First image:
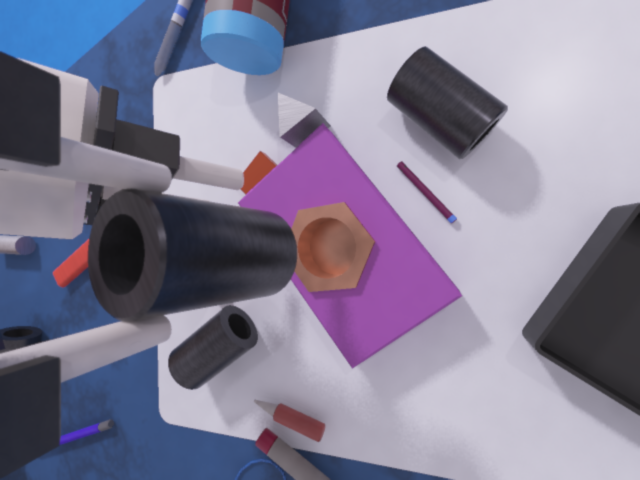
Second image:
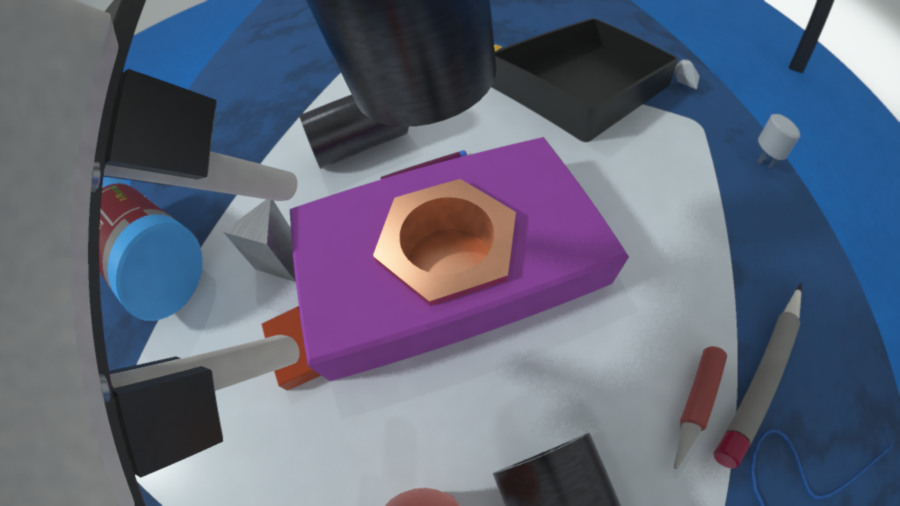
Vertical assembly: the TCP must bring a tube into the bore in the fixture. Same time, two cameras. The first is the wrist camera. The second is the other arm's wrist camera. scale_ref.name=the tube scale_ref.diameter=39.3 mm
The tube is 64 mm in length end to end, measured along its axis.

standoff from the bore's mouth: 80.9 mm
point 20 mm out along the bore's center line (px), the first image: [316, 248]
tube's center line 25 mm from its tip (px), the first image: [220, 253]

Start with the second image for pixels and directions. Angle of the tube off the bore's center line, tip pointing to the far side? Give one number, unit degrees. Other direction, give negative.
9

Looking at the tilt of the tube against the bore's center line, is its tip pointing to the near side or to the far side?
far side
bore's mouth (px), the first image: [326, 247]
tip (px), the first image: [261, 253]
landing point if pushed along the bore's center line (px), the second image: [443, 242]
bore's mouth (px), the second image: [446, 233]
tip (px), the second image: [423, 74]
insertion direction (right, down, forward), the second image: [0.05, 0.54, 0.84]
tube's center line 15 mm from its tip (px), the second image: [410, 29]
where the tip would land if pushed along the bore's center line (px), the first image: [318, 248]

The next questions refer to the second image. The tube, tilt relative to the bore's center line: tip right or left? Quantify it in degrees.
7° right

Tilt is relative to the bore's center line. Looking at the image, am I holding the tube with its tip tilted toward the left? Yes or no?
No

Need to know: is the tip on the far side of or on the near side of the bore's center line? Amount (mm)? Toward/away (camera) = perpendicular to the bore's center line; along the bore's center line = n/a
5.0 mm to the near side

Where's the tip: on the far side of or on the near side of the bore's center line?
near side
